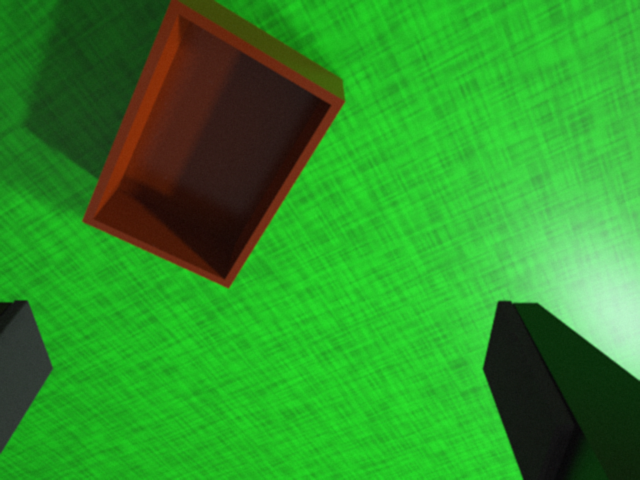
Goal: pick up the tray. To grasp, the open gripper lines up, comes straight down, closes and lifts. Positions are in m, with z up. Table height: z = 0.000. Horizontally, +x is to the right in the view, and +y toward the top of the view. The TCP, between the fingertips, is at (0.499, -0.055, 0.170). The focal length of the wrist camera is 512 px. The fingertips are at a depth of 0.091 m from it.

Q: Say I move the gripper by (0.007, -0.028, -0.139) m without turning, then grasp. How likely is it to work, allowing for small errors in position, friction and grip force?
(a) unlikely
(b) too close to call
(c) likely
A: c
